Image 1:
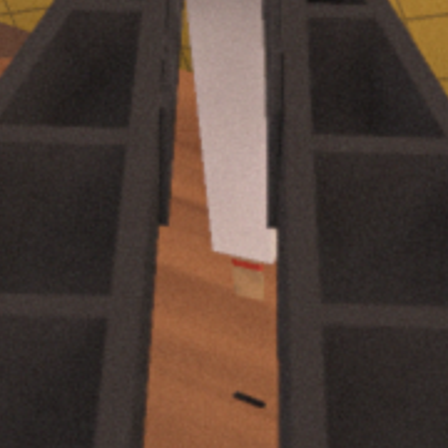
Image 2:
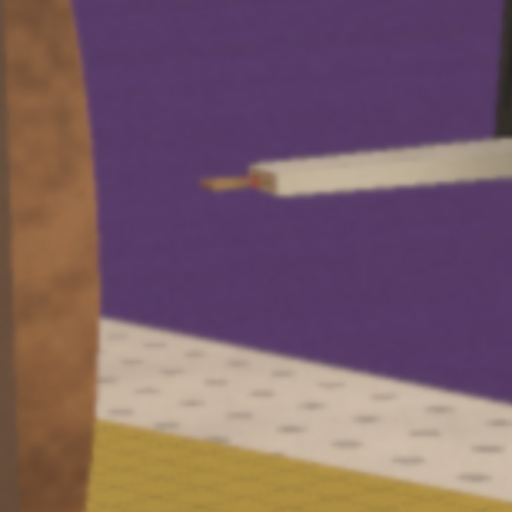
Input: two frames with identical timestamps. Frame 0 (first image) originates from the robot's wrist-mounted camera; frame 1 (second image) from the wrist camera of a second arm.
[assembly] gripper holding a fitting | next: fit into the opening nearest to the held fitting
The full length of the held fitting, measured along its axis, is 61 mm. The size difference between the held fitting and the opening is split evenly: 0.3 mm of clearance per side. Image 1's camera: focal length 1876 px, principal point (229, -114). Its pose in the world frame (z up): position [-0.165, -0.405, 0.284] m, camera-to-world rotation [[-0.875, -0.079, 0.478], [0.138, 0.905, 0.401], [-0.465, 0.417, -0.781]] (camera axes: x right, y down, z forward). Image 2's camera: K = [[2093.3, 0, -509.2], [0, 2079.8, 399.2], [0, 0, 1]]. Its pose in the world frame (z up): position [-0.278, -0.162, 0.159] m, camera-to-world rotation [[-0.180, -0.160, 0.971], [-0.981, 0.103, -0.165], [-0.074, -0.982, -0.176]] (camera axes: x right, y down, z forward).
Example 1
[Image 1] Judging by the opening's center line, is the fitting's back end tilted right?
No
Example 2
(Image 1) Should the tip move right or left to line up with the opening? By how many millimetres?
Right, 0.5 mm
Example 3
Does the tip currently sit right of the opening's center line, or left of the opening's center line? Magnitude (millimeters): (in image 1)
Left, 0.5 mm
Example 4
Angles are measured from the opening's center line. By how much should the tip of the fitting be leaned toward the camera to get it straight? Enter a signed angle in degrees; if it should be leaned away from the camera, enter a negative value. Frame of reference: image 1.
-2°
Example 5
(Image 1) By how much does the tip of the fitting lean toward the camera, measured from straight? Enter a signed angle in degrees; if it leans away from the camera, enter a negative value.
2°
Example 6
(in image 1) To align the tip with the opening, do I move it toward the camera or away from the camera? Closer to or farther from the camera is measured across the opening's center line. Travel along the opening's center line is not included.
Away
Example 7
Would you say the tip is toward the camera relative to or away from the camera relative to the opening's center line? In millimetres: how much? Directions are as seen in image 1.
Toward, 1.1 mm
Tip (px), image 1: (249, 295)
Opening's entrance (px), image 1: (249, 399)
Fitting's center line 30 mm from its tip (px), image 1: (233, 71)
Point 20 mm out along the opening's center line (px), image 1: (254, 268)
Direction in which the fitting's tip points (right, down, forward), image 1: [0.06, 0.89, 0.45]
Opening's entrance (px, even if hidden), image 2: (50, 207)
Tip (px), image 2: (206, 185)
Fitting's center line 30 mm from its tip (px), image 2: (472, 160)
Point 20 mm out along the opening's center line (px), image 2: (235, 193)
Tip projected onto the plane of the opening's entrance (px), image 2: (50, 196)
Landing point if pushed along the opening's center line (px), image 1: (244, 406)
